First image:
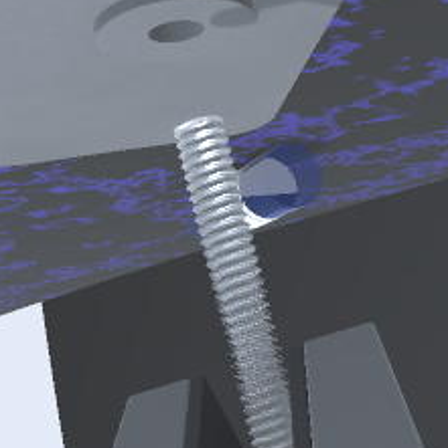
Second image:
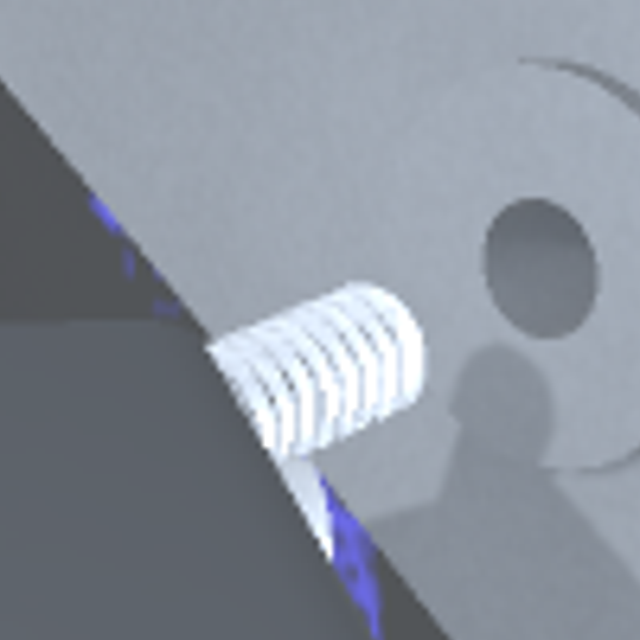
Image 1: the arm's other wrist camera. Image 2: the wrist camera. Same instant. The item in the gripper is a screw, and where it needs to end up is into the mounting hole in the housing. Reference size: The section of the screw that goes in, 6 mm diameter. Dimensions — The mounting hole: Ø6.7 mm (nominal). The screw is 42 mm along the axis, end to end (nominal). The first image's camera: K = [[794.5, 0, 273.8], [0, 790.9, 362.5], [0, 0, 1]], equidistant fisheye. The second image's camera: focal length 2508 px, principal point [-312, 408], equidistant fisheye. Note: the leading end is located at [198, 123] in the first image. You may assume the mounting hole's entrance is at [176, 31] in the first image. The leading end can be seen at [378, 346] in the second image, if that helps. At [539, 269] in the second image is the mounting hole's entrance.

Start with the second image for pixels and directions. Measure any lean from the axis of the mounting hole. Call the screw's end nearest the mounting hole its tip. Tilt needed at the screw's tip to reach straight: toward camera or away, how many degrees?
Away, 4°
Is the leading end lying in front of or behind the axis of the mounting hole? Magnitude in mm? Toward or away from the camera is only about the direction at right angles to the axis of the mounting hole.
0.5 mm behind
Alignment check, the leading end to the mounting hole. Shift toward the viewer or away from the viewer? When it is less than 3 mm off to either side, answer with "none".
none
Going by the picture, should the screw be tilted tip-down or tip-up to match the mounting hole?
tip-down
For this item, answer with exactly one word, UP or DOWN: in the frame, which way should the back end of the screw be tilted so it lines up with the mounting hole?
UP
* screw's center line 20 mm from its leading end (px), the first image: [240, 294]
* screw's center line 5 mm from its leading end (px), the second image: [300, 380]
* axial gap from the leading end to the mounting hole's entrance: 11.9 mm
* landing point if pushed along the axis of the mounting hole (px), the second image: [538, 294]
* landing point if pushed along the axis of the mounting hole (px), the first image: [185, 28]
